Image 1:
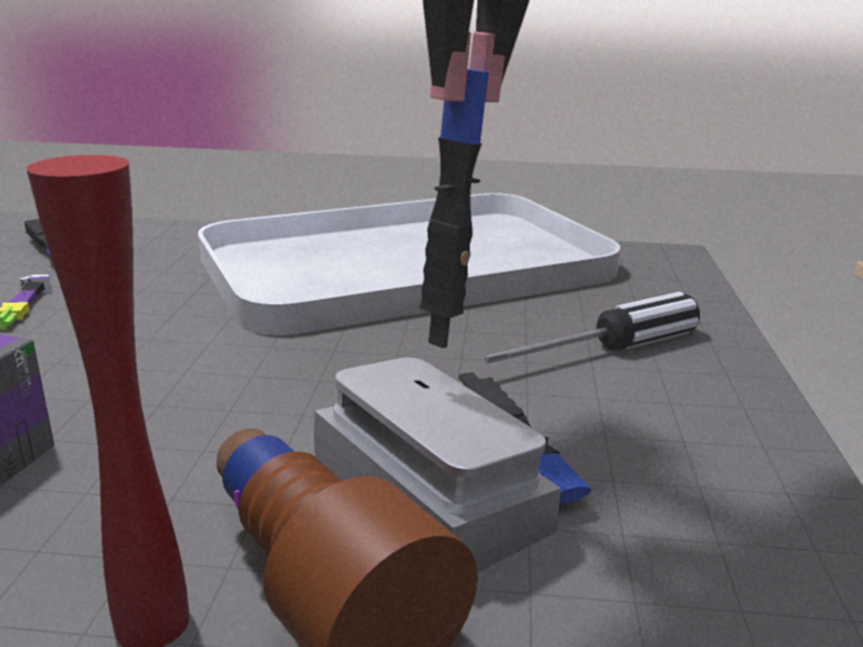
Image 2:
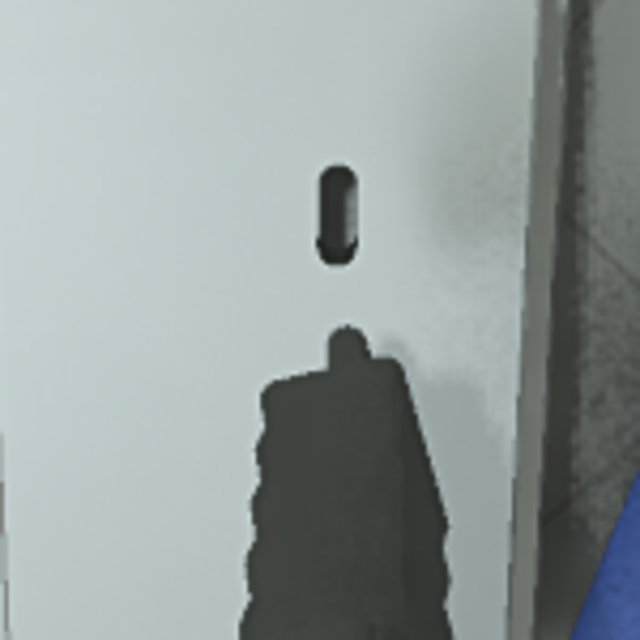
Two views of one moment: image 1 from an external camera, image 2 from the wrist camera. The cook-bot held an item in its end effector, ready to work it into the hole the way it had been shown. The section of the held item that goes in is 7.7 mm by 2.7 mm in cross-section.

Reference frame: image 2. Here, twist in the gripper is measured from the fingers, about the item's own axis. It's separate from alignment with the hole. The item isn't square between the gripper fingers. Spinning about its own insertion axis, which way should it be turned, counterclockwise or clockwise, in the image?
clockwise
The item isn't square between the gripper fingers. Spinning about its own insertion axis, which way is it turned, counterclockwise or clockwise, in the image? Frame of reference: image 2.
counterclockwise
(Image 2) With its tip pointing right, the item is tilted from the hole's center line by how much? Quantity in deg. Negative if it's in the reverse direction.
0
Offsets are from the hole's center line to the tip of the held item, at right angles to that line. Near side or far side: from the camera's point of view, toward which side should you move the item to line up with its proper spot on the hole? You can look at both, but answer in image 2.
Near side
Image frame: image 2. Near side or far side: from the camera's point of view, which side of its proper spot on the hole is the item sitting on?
Far side
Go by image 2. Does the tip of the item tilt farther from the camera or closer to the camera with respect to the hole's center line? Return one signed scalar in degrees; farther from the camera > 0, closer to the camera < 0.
0
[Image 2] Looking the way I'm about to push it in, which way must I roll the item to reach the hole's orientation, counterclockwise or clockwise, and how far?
Clockwise, 16°.
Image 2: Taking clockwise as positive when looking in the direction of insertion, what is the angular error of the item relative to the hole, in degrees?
-16°
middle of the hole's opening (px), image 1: [421, 384]
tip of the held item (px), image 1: [437, 344]
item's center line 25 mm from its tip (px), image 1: [445, 276]
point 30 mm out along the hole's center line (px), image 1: [430, 305]
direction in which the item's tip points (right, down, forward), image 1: [-0.10, 0.93, 0.35]
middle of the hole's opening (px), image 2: [337, 216]
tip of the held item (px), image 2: [357, 374]
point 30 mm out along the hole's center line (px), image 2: [329, 404]
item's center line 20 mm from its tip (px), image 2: [354, 519]
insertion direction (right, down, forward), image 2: [0.05, -0.45, 0.89]
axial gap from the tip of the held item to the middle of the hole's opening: 17 mm
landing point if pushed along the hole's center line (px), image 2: [359, 273]
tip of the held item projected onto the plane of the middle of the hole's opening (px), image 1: [432, 388]
